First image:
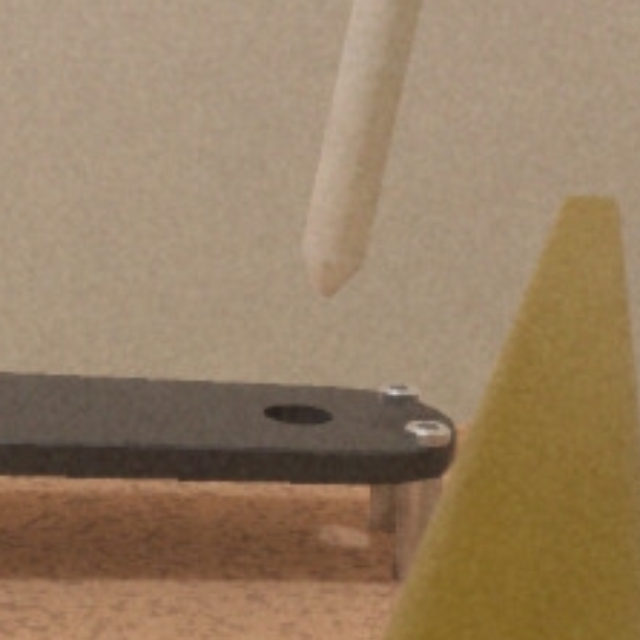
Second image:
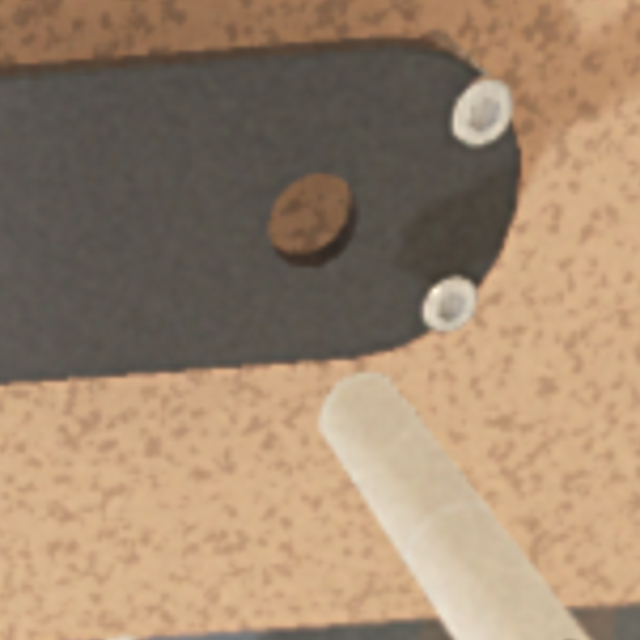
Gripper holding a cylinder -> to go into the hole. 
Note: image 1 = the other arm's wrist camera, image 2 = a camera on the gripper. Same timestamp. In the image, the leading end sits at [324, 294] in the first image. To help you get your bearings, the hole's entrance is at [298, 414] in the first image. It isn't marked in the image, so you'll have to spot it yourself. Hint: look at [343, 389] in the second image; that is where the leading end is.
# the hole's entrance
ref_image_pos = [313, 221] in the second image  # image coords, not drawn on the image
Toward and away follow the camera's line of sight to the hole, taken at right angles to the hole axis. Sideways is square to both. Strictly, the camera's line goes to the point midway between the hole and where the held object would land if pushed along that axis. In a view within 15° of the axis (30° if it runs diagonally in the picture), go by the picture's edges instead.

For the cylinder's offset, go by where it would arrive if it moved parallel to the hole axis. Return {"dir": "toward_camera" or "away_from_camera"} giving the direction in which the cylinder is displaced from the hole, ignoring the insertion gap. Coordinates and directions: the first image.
{"dir": "toward_camera"}
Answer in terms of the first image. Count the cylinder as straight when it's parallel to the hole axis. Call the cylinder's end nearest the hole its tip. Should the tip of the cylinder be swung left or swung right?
It should be swung right.
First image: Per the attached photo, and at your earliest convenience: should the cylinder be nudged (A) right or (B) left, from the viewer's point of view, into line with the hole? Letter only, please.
B
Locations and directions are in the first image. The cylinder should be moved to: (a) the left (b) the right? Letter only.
a
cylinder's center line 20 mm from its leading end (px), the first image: [362, 121]
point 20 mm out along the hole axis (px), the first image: [312, 253]
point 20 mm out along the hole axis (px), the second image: [359, 303]
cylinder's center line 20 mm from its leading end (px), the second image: [422, 500]
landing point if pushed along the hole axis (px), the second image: [308, 315]
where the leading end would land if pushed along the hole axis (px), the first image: [311, 436]
